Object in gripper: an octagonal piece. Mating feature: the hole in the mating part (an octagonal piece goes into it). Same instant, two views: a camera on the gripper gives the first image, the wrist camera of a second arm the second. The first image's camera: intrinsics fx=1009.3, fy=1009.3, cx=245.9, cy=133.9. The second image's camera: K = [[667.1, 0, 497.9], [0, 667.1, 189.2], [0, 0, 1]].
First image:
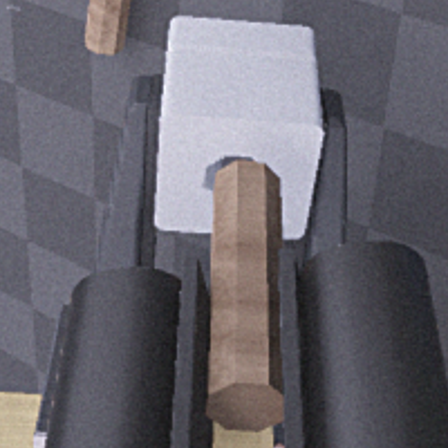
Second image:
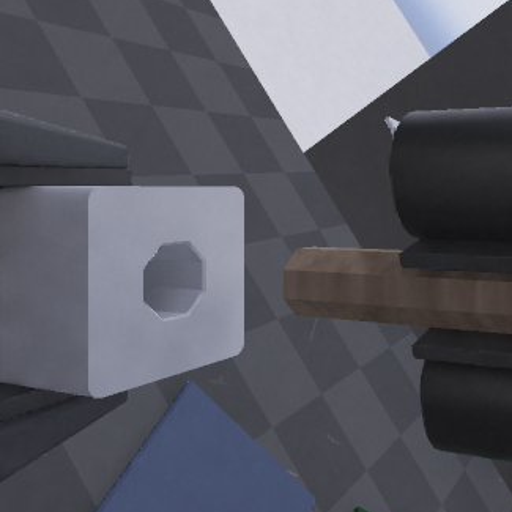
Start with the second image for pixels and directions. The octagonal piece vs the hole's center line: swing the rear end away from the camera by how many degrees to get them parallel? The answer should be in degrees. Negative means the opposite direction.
0
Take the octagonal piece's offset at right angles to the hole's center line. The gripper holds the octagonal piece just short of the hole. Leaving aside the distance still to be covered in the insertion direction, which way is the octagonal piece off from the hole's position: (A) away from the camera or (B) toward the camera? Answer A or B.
A
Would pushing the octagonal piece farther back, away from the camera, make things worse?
Yes
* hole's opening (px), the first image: (235, 179)
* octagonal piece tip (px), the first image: (246, 185)
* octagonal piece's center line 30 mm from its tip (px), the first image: (247, 392)
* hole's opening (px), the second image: (176, 280)
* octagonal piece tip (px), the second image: (305, 280)
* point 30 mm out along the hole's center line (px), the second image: (410, 296)
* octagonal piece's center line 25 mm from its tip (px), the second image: (499, 292)
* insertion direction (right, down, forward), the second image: [-0.93, 0.00, 0.37]
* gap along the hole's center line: 10.7 mm
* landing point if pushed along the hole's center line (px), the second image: (235, 276)
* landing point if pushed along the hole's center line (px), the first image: (246, 129)
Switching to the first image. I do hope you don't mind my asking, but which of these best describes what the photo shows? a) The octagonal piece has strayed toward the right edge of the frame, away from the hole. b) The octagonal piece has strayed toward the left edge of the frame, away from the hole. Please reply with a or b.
a
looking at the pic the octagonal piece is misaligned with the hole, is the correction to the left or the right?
to the left
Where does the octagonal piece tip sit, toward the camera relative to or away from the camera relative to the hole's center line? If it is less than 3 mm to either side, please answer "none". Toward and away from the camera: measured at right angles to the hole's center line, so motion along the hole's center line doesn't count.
toward
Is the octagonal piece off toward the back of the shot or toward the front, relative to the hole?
Toward the front
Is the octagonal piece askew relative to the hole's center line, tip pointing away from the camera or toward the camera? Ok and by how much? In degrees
0 degrees
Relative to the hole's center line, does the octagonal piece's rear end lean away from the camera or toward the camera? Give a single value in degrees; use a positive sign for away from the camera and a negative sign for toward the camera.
0
